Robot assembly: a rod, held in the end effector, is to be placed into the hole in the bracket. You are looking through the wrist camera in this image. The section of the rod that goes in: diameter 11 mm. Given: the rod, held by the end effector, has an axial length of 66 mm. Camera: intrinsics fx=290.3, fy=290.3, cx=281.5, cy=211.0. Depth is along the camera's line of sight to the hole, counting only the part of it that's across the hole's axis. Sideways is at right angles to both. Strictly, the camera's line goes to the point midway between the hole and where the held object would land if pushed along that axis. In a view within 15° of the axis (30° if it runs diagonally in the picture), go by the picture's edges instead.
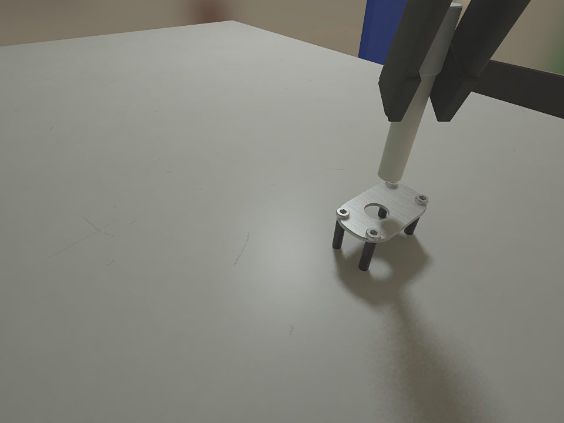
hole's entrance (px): (376, 211)
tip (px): (389, 176)
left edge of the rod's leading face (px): (379, 174)
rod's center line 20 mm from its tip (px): (400, 137)
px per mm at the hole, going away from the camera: 1.3
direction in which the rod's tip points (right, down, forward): [0.00, 0.75, 0.67]
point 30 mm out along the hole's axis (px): (391, 158)
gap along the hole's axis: 18 mm
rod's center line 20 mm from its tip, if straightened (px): (400, 137)
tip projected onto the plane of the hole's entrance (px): (380, 205)
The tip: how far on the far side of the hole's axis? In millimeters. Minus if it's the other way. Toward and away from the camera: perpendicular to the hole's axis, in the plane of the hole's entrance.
5
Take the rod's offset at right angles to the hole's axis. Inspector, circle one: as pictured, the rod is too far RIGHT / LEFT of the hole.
Right
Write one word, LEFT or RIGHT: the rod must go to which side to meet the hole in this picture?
LEFT
